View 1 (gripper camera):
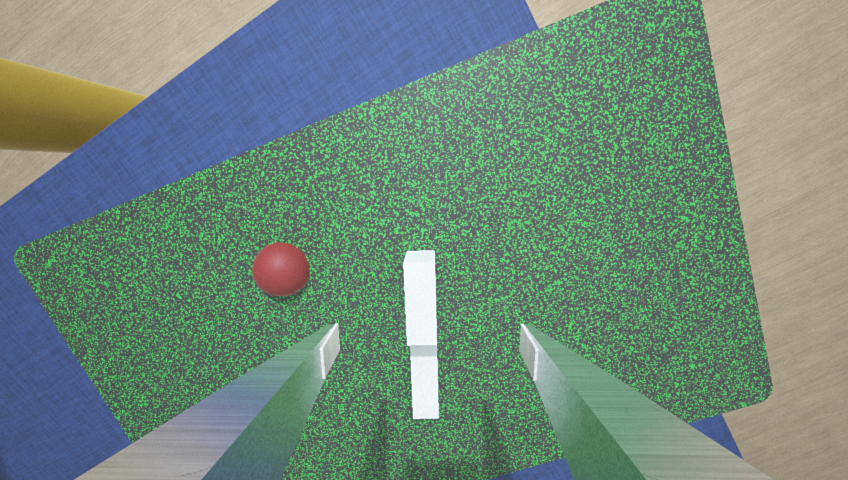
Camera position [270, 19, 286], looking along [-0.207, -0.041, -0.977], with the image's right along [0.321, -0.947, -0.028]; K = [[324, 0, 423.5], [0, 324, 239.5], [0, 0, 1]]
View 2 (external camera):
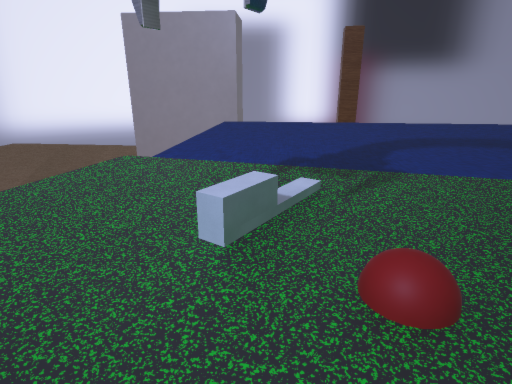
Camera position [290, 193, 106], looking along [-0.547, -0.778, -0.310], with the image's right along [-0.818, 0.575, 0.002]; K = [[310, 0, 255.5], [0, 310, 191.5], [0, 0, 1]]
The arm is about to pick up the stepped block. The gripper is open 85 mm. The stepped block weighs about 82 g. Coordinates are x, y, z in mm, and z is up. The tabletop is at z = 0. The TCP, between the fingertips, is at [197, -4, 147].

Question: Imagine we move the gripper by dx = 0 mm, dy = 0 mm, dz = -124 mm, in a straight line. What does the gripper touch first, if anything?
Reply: Nothing

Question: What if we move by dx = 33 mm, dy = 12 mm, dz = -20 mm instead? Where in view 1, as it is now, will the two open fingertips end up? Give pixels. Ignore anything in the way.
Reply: [345, 254] and [512, 253]

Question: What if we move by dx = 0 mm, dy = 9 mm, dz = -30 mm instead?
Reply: [338, 304] and [490, 305]
